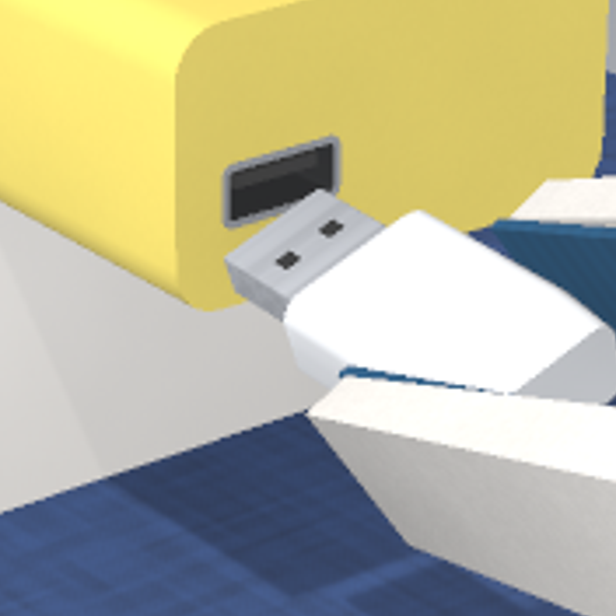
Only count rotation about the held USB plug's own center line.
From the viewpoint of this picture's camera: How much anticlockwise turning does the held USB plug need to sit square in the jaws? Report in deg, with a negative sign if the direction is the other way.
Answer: 7.9
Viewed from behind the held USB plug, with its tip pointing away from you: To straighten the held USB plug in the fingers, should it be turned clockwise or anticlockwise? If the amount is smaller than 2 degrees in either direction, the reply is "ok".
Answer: anticlockwise
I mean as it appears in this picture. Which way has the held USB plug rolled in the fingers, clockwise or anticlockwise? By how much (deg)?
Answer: clockwise, 7.9 degrees
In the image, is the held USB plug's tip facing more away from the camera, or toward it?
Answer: away
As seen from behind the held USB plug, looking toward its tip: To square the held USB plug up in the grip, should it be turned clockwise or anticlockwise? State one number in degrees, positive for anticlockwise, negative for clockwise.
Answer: 7.9
